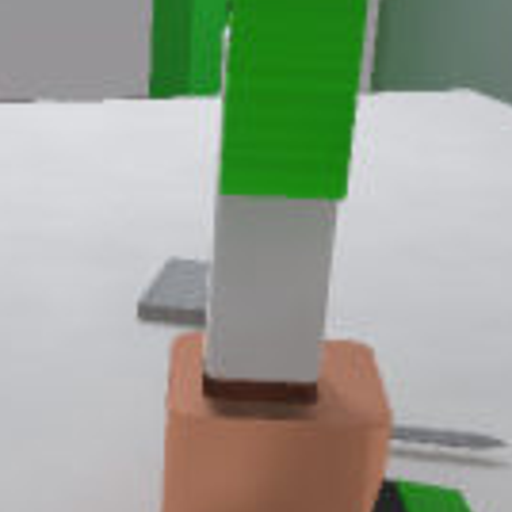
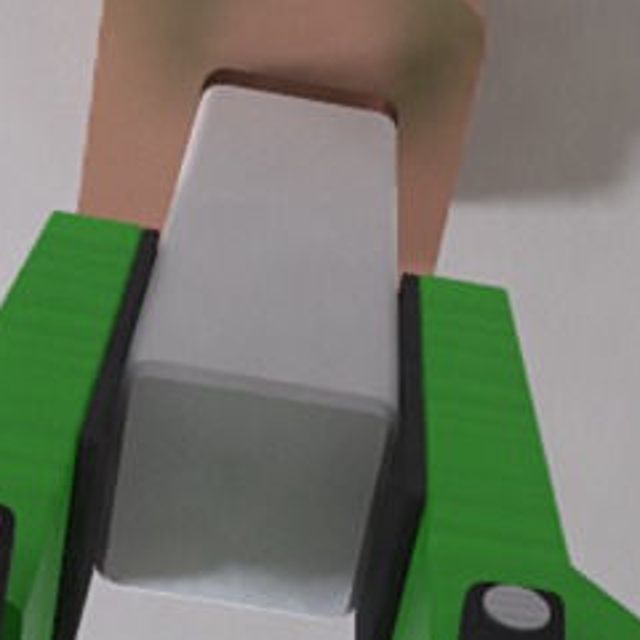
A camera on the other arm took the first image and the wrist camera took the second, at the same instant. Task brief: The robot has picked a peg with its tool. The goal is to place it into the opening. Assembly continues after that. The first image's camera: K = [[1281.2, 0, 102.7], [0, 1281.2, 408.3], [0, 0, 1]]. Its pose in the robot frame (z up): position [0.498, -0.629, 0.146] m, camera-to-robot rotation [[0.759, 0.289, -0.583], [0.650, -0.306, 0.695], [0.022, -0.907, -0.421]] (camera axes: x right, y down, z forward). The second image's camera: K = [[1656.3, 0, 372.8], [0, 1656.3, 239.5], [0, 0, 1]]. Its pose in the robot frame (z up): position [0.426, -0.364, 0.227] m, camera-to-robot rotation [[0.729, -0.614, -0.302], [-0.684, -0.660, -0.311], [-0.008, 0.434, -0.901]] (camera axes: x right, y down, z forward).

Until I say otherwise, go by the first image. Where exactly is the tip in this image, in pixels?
[260, 361]
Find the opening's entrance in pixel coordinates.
[258, 378]
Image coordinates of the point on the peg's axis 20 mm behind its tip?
[267, 271]
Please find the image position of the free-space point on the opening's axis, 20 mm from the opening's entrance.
[265, 290]
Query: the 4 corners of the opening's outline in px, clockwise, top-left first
[202, 354], [312, 359], [320, 405], [201, 398]
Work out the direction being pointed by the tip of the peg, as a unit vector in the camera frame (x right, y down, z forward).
[-0.03, 0.91, 0.42]
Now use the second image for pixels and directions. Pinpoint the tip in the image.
[286, 184]
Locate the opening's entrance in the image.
[288, 172]
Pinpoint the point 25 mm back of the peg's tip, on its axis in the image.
[273, 277]
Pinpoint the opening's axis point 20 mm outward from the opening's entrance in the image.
[278, 241]
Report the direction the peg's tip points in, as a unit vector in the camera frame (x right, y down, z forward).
[0.01, -0.43, 0.90]
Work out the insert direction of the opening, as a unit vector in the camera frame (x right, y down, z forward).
[0.01, -0.43, 0.90]
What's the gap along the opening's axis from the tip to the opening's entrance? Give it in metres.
0.0040 m
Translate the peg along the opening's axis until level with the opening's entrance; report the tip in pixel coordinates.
[288, 172]
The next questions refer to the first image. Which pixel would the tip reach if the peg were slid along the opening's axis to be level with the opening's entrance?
[258, 378]
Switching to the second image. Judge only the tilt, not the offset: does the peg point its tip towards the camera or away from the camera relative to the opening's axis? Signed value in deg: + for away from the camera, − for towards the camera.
0
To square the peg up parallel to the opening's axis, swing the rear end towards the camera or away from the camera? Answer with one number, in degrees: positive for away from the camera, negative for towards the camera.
0
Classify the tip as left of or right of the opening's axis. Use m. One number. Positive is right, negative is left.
0.0000
